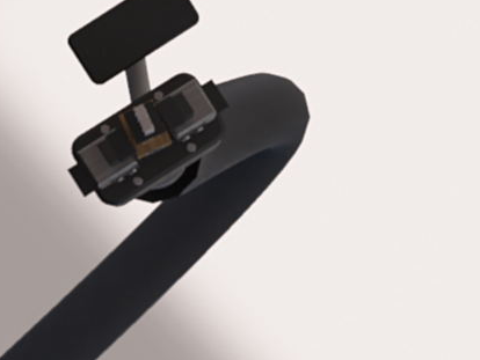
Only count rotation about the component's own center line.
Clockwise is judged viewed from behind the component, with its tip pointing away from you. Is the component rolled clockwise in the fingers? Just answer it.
no
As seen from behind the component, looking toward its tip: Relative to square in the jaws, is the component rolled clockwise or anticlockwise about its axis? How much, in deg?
7.4° anticlockwise
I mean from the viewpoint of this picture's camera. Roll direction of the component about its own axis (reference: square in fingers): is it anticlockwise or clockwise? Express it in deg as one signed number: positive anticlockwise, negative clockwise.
-7.4
